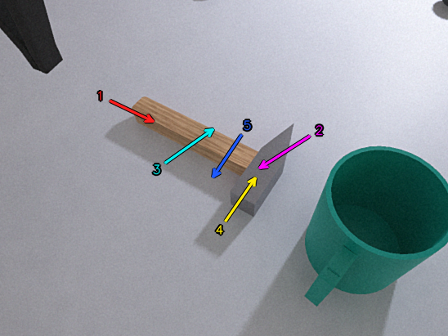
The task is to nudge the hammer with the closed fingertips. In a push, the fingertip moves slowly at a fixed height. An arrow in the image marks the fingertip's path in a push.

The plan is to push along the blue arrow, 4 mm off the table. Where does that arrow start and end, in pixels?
From [241, 135] to [213, 176]

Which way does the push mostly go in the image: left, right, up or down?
down

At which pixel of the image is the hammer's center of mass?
[257, 169]

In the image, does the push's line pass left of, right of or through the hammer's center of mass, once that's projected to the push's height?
Left of it

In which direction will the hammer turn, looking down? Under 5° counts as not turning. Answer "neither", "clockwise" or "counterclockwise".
counterclockwise
